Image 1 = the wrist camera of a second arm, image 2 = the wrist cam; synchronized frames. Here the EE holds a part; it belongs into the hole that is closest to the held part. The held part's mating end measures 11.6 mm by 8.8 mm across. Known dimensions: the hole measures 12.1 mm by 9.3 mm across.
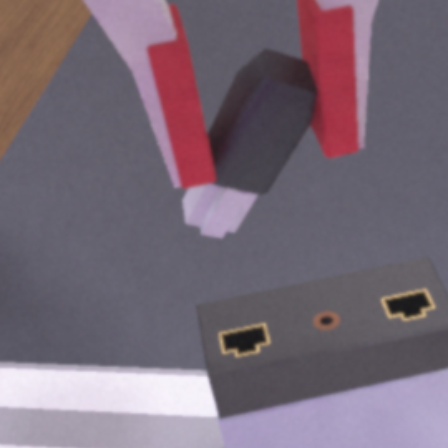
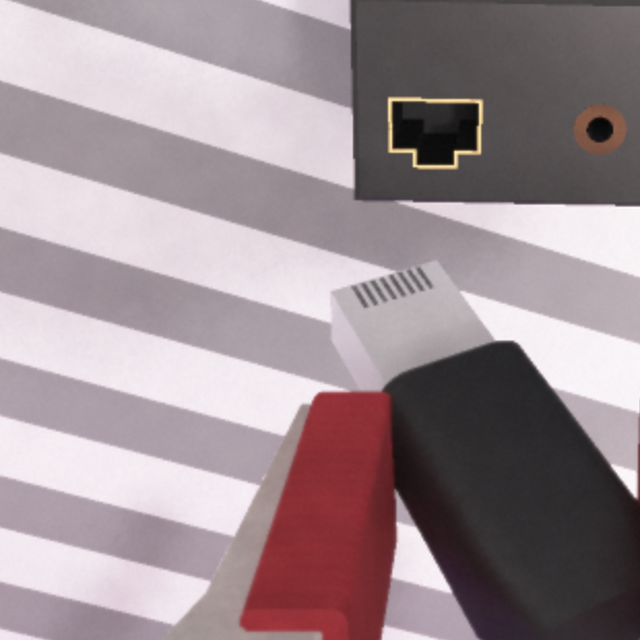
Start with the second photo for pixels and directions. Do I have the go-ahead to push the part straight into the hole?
Not yet. Swing the part's rear end 32° to the left and 9° nearer to the camera, pivoting on its tip. Shift the part 1 mm to the right and 5 mm nearer to the camera. Then push it straight in.
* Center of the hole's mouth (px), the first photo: (244, 338)
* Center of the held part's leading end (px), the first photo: (208, 217)
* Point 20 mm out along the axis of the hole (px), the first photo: (232, 282)
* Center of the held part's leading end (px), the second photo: (383, 298)
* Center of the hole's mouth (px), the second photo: (435, 126)
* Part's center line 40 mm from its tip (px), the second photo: (591, 618)
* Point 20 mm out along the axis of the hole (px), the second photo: (423, 174)
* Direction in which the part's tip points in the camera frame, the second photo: [-0.48, -0.50, 0.72]
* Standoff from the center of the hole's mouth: 44 mm
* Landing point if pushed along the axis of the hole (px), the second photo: (419, 159)
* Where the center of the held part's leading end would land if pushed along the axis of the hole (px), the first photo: (239, 352)
